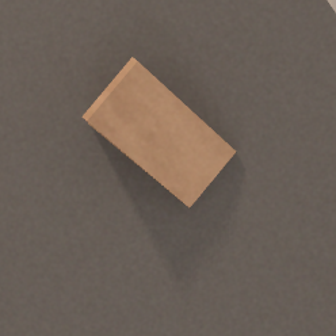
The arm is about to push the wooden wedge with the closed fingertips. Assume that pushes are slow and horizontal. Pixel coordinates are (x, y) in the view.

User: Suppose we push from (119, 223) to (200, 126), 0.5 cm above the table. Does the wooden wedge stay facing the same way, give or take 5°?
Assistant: No
